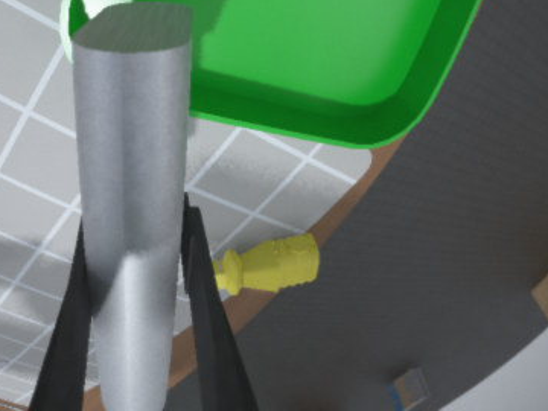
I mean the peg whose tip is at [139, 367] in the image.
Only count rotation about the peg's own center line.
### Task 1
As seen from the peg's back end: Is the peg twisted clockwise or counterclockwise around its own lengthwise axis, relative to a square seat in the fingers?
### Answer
Clockwise

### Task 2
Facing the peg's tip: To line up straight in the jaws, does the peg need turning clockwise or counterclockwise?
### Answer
Clockwise

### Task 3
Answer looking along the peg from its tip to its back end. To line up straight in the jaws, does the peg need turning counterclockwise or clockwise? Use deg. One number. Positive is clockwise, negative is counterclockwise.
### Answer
8

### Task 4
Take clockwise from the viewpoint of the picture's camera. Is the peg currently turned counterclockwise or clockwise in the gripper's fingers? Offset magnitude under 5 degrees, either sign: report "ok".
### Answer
Clockwise
